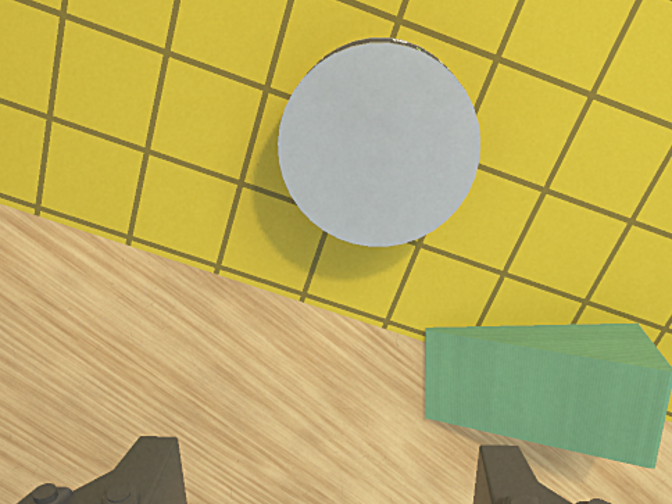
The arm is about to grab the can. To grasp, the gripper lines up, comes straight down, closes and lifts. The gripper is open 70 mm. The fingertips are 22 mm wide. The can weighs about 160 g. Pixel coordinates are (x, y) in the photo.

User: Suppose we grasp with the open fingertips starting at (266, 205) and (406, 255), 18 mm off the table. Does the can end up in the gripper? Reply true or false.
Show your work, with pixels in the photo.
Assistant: Way in: clear.
The fingers overlap it by 17 mm from their tips.
They only catch its edge, so the first finger pushes it aside.
Answer: false
